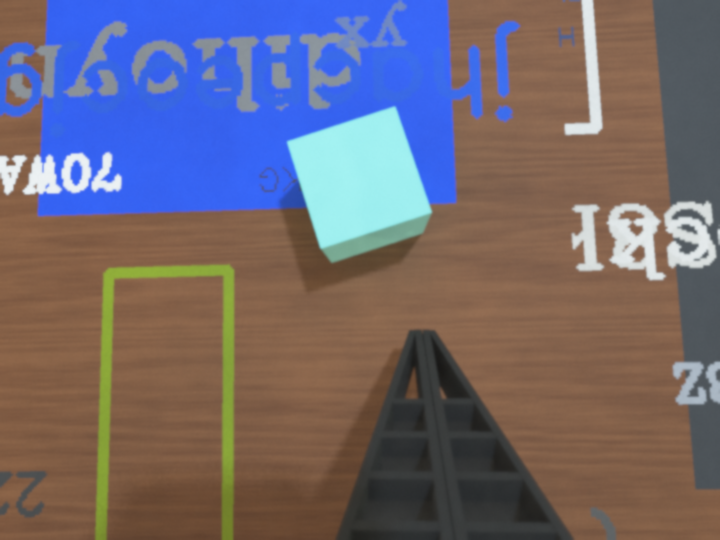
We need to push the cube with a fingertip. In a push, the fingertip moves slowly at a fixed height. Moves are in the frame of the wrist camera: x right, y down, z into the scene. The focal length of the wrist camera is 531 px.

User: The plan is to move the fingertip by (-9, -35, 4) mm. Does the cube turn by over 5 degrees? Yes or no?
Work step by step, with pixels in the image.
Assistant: The push goes from (421, 346) to (385, 208).
In the image, it goes mostly up.
The center of mass is at (360, 191).
The push's line passes right of the center of mass.
Pushing up, right of the center of mass, turns it counterclockwise.
Answer: Yes

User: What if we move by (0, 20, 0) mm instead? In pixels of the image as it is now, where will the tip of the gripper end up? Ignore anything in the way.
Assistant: (421, 427)

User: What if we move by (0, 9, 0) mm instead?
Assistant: (421, 380)
